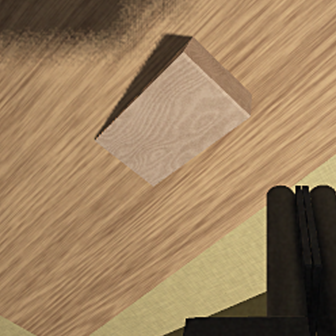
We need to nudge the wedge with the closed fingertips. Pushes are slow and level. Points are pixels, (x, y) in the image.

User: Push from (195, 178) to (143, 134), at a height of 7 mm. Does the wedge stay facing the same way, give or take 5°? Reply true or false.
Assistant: false
